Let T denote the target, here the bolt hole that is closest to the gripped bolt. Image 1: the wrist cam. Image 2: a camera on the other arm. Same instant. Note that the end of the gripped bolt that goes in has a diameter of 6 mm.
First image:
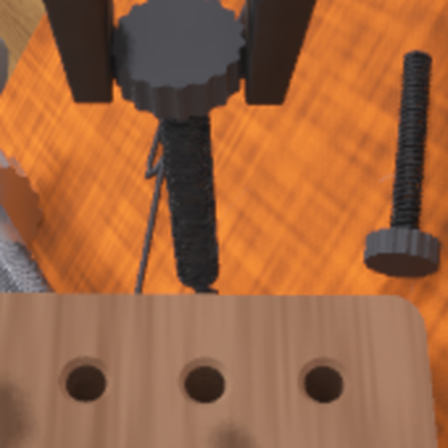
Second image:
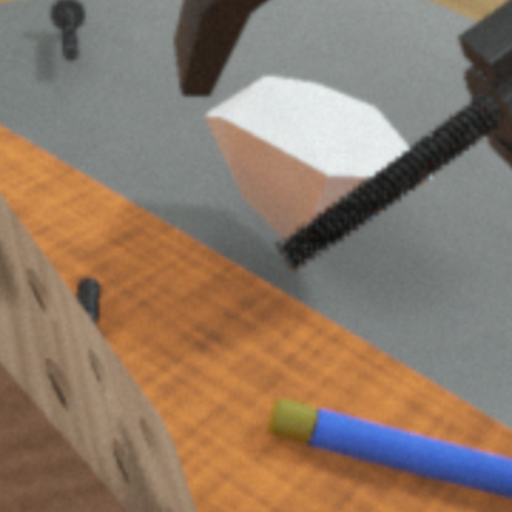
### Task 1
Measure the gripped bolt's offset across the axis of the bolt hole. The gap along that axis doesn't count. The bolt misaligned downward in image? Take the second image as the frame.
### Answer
No
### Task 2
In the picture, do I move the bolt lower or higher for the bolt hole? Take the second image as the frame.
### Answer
Move it lower in the picture.
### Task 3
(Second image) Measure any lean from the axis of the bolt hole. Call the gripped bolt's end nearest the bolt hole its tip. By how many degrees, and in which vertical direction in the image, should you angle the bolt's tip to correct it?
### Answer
6.1° up
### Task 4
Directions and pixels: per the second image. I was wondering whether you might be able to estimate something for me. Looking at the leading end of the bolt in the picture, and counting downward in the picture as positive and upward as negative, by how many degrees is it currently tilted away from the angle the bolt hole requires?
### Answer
+6.1°
